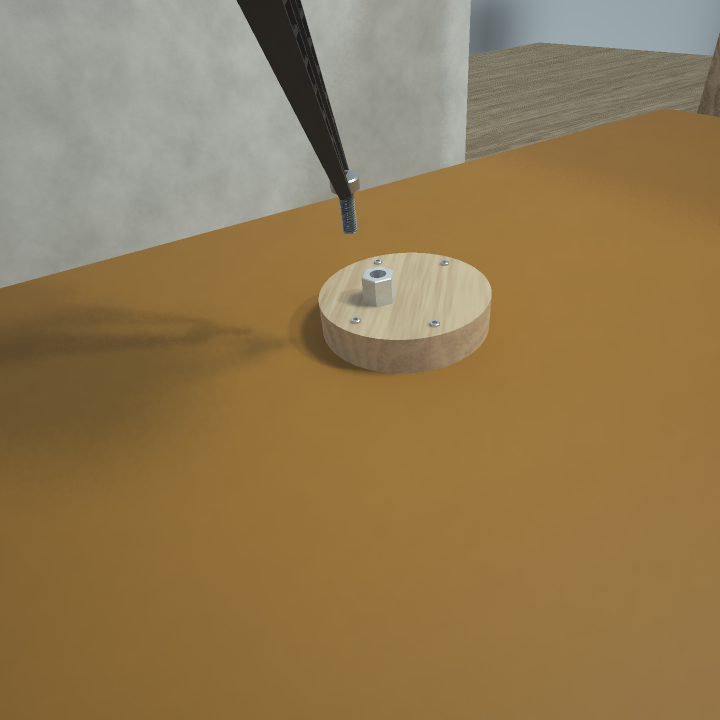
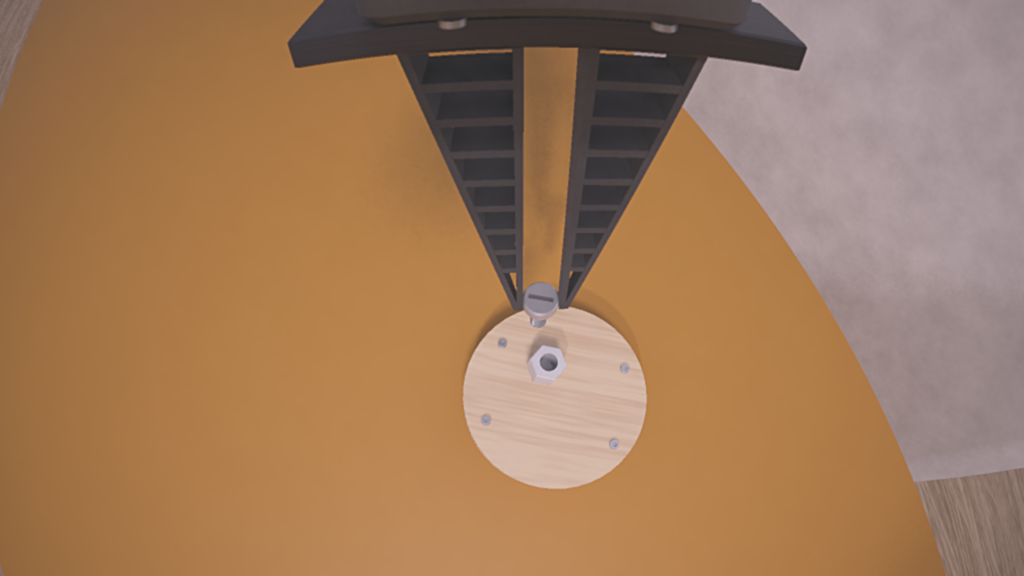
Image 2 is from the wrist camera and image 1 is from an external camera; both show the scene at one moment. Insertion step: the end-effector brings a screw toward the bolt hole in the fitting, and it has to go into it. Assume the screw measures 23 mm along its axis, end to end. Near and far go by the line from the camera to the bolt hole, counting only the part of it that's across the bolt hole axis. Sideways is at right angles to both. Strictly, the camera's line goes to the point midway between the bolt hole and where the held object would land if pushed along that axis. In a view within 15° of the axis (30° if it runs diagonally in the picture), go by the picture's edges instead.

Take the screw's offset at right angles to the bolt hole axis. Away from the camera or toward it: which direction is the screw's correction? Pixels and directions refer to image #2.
Toward the camera.
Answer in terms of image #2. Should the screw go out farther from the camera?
No
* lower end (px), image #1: [350, 230]
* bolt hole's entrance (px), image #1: [377, 273]
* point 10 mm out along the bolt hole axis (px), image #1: [376, 253]
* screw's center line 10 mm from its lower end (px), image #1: [347, 208]
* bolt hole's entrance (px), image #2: [548, 362]
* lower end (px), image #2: [538, 320]
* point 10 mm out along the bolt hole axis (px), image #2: [553, 356]
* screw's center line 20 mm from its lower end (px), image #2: [540, 301]
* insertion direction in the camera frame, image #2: [-0.09, 0.36, 0.93]
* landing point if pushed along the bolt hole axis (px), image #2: [529, 338]
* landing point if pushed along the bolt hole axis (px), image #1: [355, 283]
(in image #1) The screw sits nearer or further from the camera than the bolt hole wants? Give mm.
Nearer, 7.2 mm.
